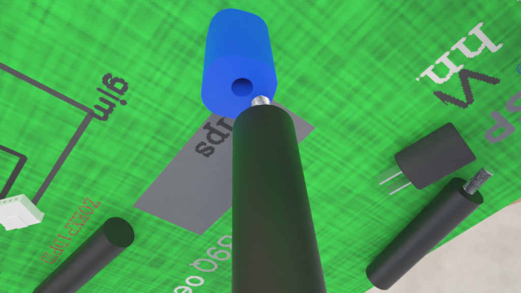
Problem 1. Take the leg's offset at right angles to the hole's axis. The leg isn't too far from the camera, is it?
Yes, it is.

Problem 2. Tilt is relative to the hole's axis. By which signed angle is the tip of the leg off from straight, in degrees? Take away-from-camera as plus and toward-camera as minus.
+1.7°

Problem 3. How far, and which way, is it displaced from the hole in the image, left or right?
7.1 mm right

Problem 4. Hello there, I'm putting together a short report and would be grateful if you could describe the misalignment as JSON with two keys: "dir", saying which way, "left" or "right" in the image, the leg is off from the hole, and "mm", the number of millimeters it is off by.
{"dir": "right", "mm": 7.1}
